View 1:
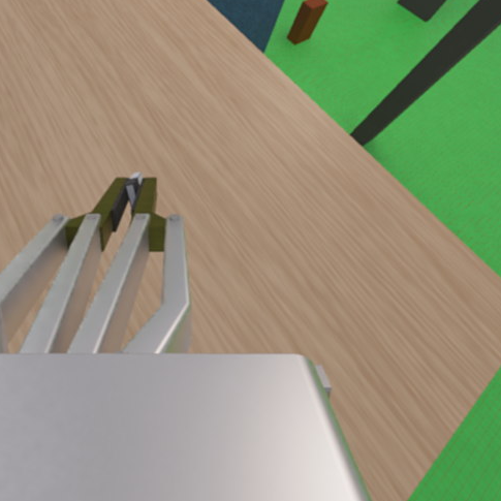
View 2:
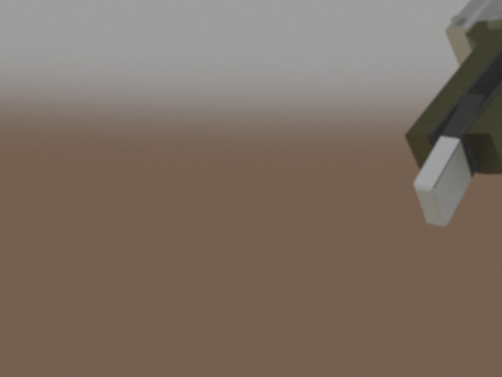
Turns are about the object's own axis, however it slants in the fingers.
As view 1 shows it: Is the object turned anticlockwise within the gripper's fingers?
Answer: yes
